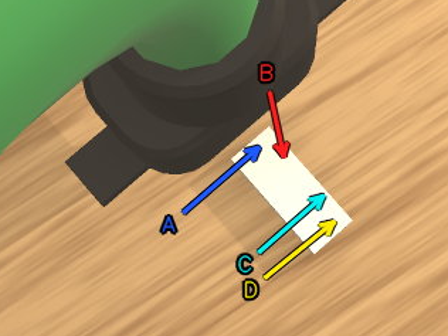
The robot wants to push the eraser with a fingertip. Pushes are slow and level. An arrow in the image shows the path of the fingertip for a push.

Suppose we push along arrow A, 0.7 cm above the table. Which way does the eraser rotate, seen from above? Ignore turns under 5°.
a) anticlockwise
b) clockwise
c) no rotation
b
